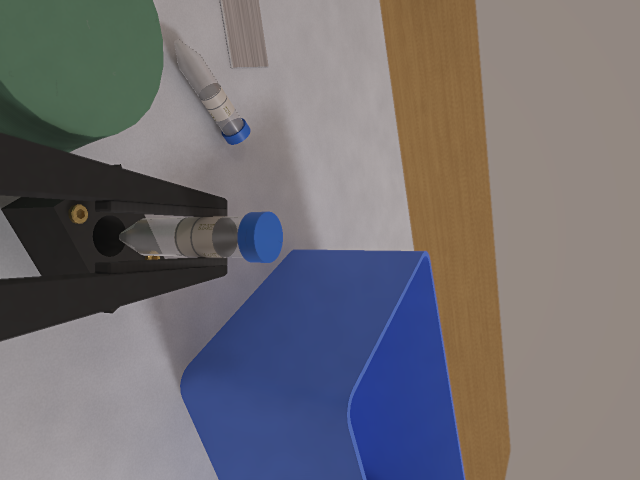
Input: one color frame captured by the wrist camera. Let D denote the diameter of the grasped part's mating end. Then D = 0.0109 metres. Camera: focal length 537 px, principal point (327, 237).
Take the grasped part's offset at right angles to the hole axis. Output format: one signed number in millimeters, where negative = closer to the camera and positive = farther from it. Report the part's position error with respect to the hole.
-4.4
